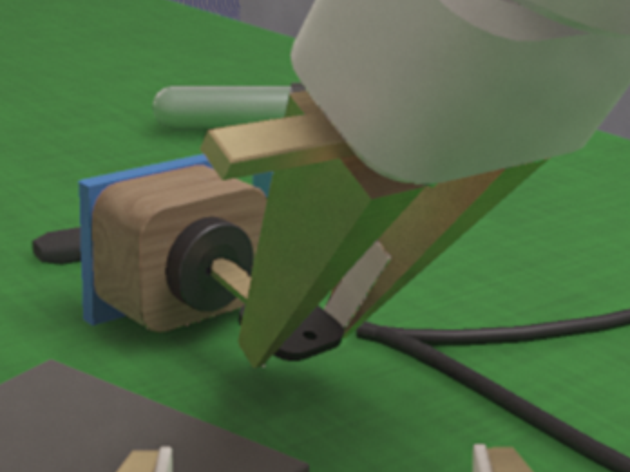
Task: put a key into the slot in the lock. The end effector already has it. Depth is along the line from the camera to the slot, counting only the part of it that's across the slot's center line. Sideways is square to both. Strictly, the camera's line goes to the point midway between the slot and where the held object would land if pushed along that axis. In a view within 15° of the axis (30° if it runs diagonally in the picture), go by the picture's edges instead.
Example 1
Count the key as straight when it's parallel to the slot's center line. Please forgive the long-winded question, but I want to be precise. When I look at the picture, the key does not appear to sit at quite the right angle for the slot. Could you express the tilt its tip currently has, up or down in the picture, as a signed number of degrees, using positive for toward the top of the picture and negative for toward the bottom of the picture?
+9.9°

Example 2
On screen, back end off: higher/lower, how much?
Lower, 9.9°

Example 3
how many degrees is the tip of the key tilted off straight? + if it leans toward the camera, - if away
+9.6°

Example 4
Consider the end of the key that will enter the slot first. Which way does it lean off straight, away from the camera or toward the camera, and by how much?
Toward the camera, 9.6°

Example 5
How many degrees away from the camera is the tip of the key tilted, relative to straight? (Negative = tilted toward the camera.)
-9.6°

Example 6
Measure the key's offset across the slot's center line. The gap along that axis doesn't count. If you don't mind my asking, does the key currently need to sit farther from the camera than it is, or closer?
farther

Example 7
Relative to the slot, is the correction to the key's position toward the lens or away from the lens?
Away from the lens

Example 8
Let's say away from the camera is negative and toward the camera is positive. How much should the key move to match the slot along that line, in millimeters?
-3.1 mm

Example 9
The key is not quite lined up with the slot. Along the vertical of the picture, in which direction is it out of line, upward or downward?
Upward

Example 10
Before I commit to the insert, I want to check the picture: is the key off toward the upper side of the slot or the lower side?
It's off toward the upper side in the picture.

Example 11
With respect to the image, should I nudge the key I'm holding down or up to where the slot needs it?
down
